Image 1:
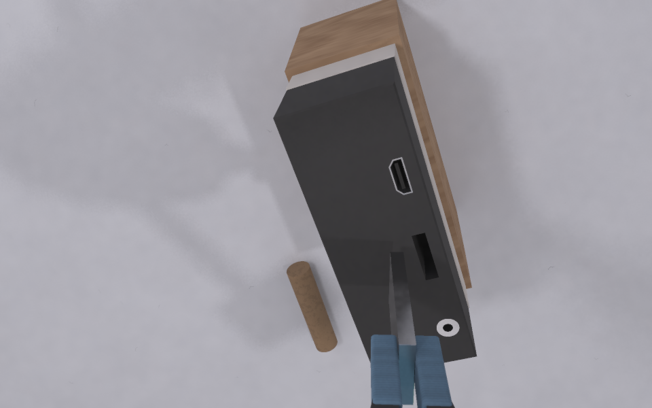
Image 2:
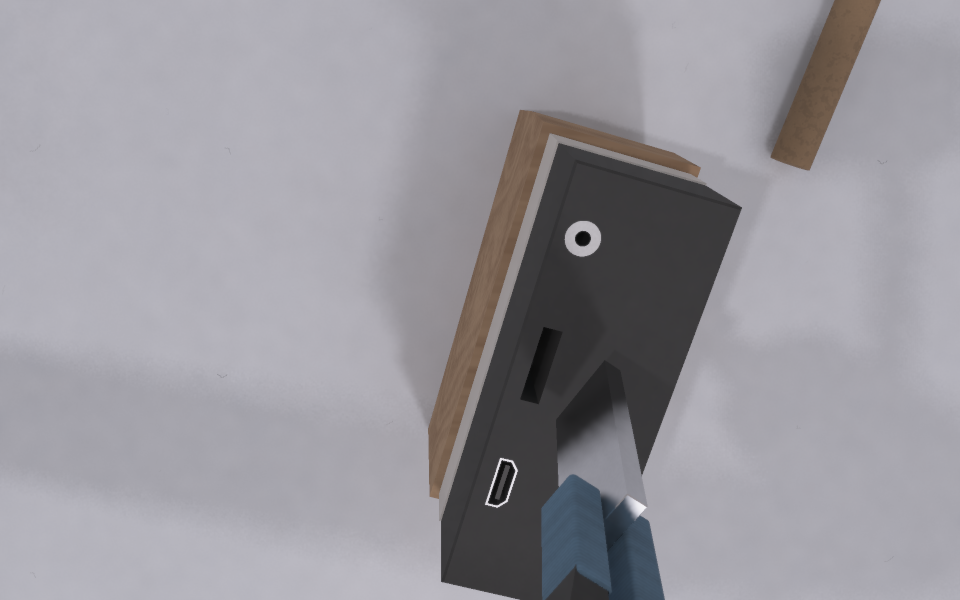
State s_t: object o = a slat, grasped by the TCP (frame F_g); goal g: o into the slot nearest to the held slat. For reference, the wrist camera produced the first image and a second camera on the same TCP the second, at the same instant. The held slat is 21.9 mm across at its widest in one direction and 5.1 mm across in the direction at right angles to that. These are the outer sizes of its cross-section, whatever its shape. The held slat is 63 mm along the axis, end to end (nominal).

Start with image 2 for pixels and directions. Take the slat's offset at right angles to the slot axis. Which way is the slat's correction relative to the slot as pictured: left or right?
Left
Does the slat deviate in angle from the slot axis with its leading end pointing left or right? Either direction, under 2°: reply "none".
right
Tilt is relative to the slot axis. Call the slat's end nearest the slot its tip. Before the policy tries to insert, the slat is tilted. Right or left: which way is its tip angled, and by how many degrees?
Right, 7 degrees
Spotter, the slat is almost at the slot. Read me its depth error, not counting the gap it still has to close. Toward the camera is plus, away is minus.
-7.9 mm
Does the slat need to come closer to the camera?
Yes.
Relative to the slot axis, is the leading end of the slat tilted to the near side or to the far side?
near side
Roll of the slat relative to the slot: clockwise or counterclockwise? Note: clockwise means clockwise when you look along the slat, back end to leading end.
clockwise
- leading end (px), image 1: [395, 276]
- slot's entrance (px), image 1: [425, 257]
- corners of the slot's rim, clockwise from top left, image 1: [411, 235], [425, 232], [438, 277], [425, 280]
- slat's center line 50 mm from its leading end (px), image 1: [403, 349]
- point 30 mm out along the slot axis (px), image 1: [429, 301]
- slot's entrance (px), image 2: [541, 366]
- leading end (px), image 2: [587, 395]
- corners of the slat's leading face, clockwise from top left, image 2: [604, 359], [620, 370], [571, 429], [555, 419]
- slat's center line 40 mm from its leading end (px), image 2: [597, 475]
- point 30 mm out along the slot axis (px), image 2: [554, 409]
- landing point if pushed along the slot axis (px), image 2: [581, 379]
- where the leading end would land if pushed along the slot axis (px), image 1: [395, 261]
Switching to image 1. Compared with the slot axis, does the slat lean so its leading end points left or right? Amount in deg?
left, 3°
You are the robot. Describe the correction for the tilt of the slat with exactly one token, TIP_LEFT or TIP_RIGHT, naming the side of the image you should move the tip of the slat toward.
TIP_RIGHT
